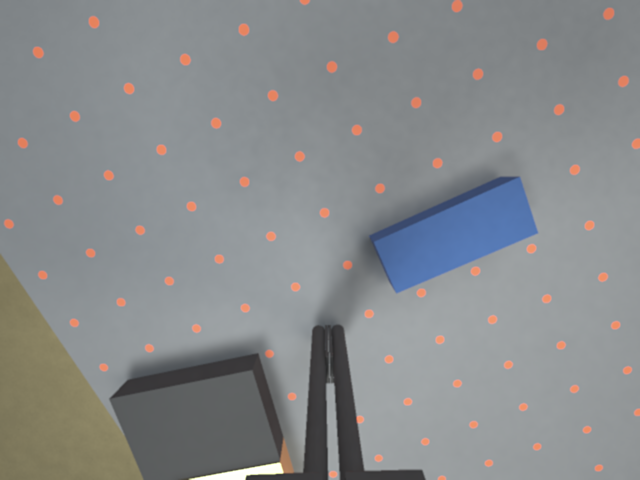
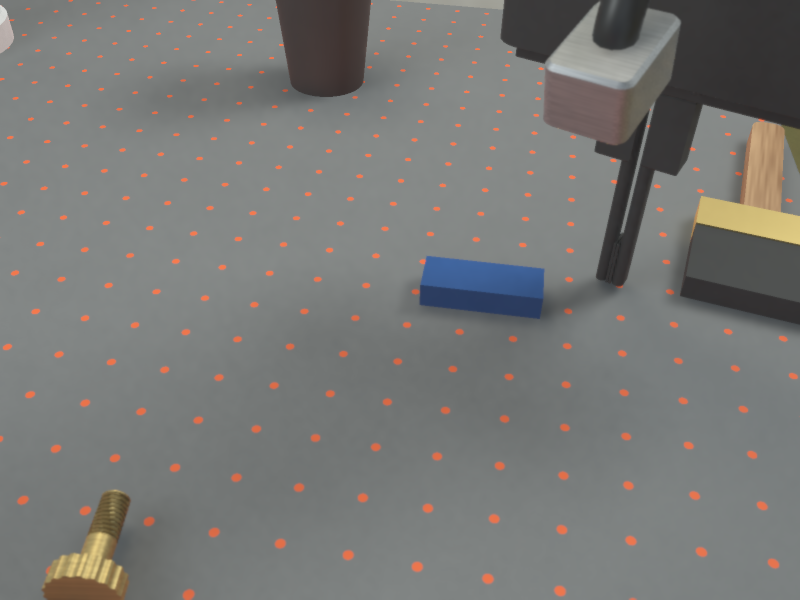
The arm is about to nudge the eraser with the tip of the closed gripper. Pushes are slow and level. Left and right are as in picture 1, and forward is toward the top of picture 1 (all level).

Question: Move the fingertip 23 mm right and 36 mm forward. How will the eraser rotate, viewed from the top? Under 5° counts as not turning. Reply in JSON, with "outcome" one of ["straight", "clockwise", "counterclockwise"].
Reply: {"outcome": "clockwise"}

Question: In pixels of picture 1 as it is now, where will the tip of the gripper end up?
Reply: (386, 253)

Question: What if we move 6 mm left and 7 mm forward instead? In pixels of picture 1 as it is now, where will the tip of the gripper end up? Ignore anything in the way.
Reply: (314, 321)
